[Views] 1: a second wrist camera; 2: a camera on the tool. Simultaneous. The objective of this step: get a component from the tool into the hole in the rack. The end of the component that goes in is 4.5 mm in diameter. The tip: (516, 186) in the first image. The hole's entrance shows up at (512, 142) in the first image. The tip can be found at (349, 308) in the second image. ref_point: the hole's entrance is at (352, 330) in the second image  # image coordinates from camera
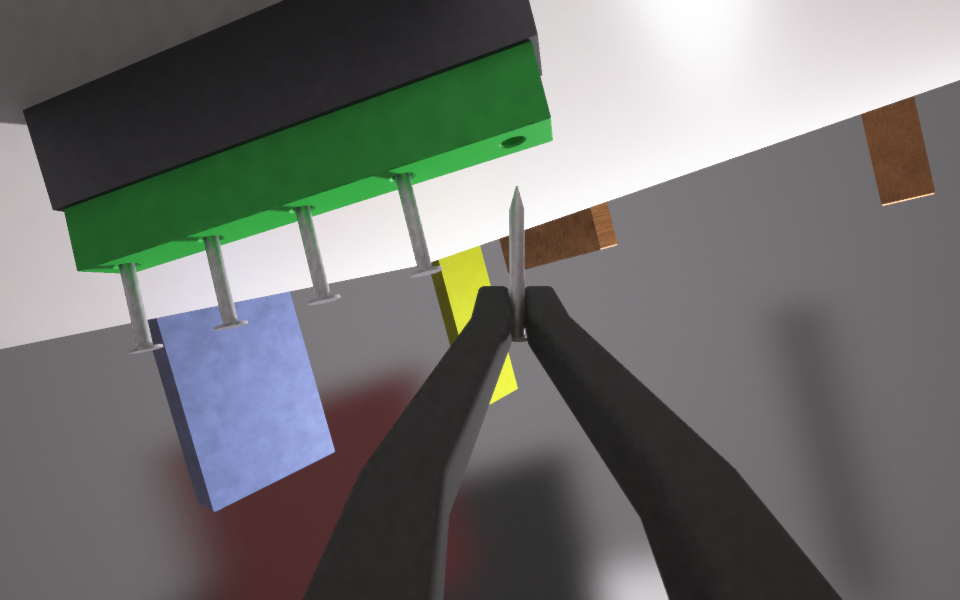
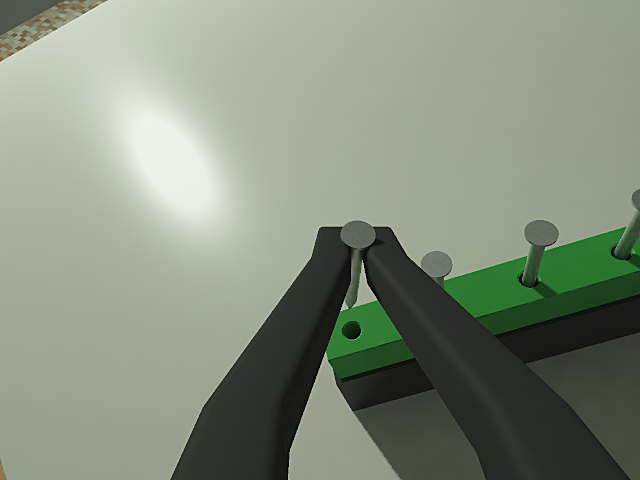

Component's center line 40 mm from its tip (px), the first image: (517, 322)
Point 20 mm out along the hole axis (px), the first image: (529, 209)
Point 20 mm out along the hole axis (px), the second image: (341, 307)
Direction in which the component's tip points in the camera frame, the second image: [0.00, 0.59, 0.81]
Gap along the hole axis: 11.8 mm
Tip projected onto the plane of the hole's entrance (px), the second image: (355, 321)
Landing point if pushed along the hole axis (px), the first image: (507, 148)

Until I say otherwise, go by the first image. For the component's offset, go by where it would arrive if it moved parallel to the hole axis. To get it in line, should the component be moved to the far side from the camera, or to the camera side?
To the camera side, 3.2 mm.

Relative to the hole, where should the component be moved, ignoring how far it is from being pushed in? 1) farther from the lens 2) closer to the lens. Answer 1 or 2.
2

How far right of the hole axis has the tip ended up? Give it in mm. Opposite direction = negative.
-1.9
